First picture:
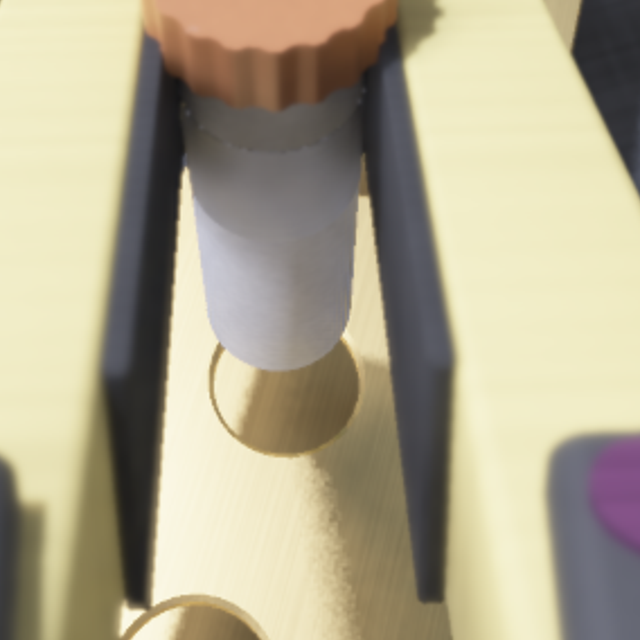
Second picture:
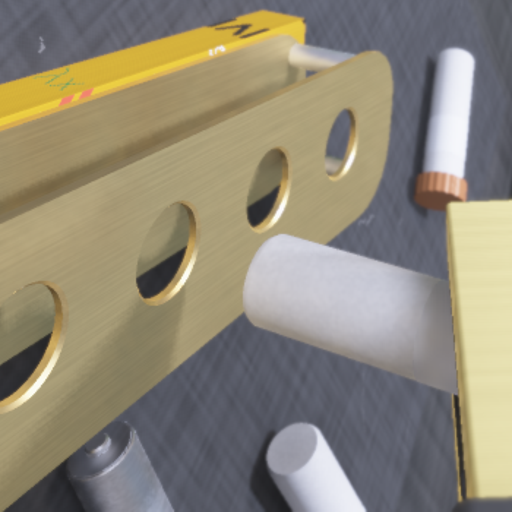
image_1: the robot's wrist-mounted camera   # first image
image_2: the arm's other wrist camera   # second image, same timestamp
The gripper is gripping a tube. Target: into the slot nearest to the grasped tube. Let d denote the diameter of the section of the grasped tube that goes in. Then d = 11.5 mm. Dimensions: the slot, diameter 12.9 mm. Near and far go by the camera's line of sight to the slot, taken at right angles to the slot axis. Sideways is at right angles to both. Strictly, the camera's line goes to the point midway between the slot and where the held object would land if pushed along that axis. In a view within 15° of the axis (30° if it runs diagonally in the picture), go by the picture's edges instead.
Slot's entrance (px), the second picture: (170, 252)
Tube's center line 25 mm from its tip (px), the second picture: (448, 335)
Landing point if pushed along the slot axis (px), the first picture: (280, 374)
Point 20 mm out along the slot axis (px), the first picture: (285, 280)
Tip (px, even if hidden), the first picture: (278, 305)
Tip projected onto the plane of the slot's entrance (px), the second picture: (171, 247)
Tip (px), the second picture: (265, 277)
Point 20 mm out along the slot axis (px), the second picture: (300, 293)
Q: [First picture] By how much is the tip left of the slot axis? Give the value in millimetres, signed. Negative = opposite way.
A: 0.5
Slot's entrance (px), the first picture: (286, 378)
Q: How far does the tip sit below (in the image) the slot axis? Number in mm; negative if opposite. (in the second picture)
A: -0.6
